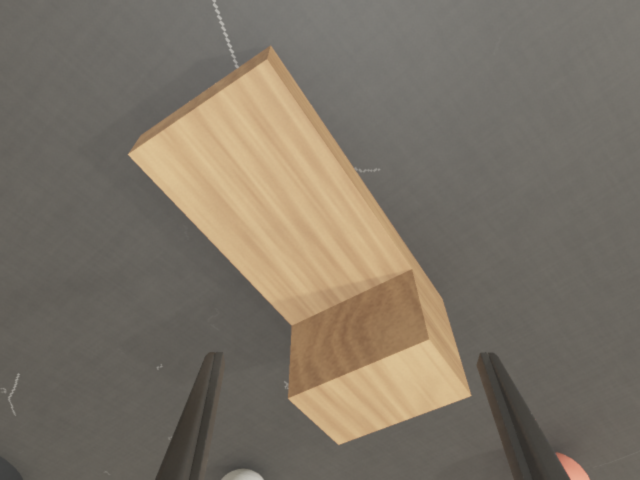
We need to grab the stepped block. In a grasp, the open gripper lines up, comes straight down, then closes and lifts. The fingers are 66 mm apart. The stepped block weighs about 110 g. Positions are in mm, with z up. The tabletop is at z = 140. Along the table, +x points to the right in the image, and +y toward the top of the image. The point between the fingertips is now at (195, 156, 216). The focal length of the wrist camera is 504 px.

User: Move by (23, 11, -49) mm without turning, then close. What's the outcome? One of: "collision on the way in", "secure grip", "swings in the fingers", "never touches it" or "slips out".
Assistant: never touches it
